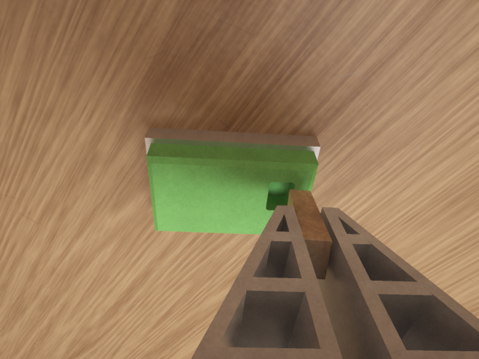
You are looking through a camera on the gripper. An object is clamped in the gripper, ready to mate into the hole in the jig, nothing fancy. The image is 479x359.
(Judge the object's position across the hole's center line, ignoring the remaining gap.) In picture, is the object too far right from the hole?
Yes
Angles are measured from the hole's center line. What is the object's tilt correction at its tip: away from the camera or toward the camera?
The tip needs 18° toward the camera.
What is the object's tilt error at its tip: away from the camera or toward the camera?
The tip is off by 18° away from the camera.
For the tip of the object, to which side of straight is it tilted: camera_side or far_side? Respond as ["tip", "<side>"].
["tip", "far_side"]
